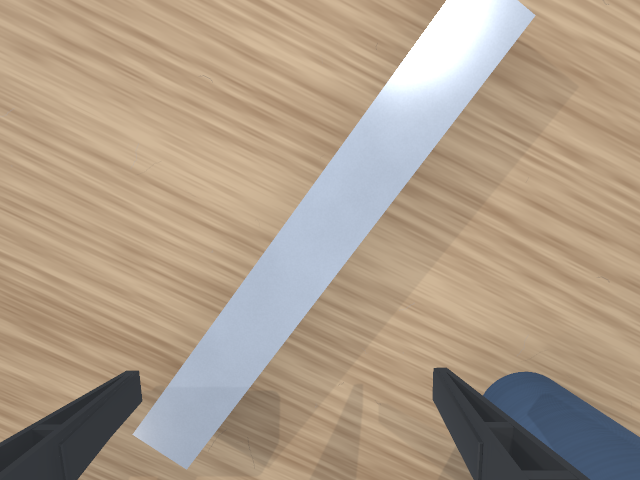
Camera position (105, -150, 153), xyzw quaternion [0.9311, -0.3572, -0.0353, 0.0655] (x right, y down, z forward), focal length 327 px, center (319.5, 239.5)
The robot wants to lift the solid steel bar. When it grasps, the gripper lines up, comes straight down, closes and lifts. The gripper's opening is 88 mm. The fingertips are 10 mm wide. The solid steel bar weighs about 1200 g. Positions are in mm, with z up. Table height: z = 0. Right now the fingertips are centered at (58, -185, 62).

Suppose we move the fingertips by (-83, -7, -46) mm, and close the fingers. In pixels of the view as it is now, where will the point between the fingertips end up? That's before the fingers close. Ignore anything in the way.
(179, 444)

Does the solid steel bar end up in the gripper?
No.

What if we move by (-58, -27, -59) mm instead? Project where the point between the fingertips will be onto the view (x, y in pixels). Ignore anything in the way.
(252, 422)
